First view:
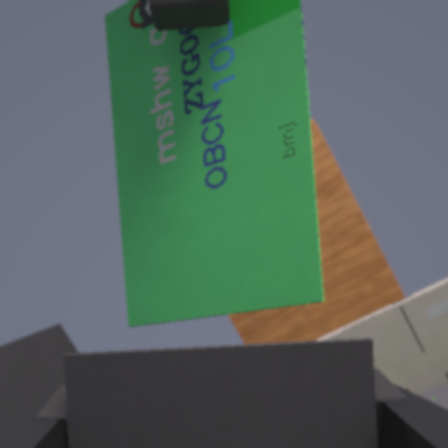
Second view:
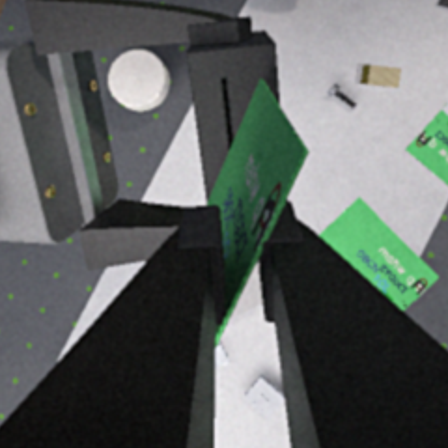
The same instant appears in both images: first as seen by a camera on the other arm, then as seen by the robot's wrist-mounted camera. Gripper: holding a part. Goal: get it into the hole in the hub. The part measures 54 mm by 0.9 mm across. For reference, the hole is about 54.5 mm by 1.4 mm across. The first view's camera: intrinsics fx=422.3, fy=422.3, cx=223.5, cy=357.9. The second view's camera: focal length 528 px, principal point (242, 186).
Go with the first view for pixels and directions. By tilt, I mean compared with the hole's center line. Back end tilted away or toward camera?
away

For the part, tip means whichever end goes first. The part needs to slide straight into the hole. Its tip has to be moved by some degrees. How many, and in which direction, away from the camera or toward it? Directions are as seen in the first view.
2 degrees, away from the camera.

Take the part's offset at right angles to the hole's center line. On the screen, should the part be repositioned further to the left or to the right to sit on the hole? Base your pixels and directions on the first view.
It should be repositioned further to the right.

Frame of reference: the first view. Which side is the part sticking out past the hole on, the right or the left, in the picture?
left

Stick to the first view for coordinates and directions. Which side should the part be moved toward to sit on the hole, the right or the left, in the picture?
right
